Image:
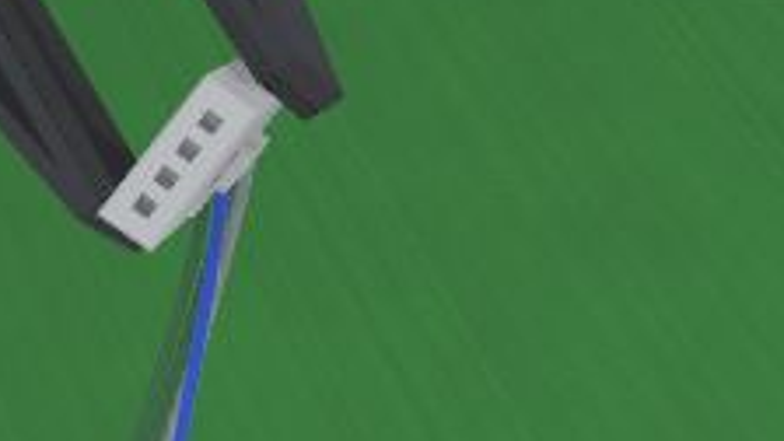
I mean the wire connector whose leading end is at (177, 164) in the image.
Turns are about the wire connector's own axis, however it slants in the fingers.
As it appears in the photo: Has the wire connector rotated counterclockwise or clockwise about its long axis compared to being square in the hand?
counterclockwise
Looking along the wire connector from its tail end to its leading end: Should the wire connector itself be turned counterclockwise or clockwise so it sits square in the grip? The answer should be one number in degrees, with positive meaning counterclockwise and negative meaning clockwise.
+15
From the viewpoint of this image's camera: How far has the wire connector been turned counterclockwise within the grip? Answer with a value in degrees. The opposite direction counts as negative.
+15
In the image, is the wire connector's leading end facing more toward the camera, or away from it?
toward
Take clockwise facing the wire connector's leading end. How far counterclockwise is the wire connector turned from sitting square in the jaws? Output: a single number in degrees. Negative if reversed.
+15
